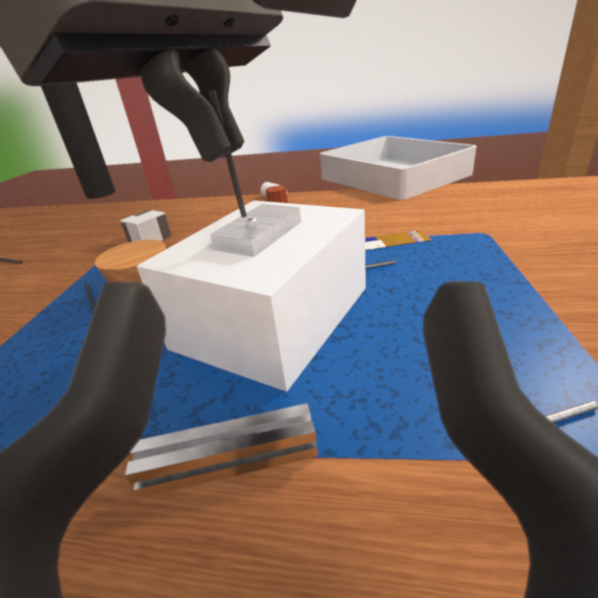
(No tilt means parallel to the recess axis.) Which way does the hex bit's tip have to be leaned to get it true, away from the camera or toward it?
Toward
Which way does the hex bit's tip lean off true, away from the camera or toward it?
Away
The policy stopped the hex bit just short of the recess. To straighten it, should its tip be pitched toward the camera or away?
Its tip should be pitched toward the camera.
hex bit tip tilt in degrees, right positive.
4
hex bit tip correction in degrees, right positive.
-4
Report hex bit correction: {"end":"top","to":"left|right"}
{"end":"top","to":"right"}
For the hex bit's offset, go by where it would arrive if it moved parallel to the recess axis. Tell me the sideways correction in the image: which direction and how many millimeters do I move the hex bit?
Right, 3.0 mm
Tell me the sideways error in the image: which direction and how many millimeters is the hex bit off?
Left, 3.0 mm
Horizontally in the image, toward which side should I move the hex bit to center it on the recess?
The right.
